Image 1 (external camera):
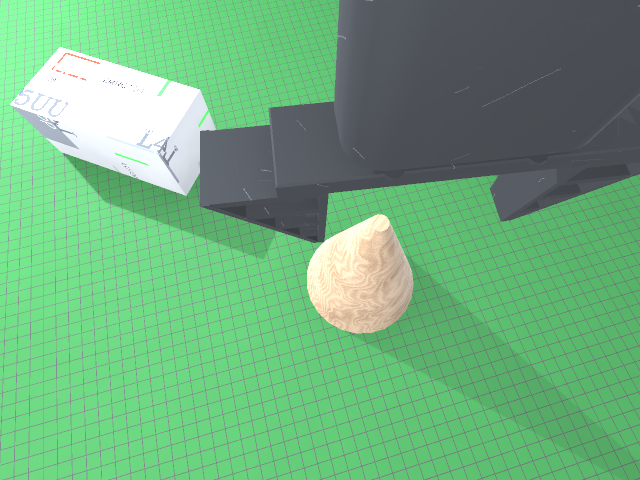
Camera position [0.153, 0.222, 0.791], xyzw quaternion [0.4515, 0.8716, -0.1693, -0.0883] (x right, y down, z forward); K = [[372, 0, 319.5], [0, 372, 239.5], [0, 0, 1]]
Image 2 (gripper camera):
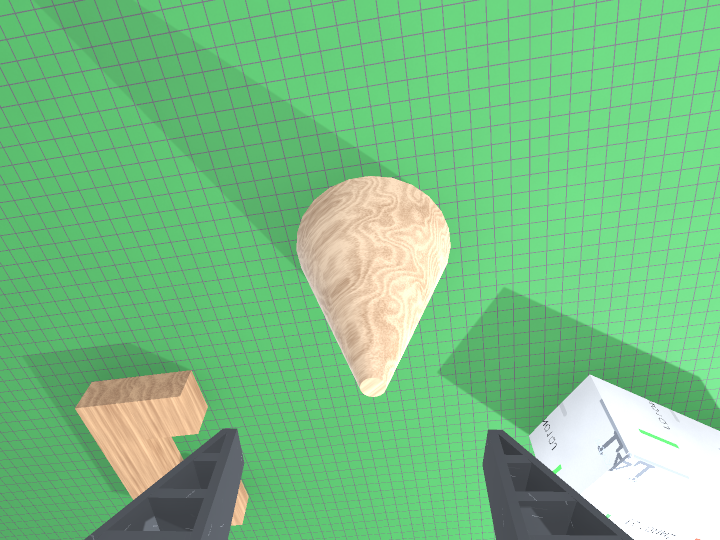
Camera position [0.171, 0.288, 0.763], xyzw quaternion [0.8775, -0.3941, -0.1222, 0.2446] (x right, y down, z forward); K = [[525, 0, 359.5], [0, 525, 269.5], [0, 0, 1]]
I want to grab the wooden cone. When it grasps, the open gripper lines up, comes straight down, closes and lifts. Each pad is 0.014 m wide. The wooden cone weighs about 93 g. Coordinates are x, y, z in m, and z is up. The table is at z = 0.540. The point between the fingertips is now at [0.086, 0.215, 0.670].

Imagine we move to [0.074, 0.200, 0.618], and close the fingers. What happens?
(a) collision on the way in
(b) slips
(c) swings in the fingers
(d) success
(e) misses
d

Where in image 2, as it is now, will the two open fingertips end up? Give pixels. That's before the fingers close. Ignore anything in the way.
[287, 365] and [462, 365]
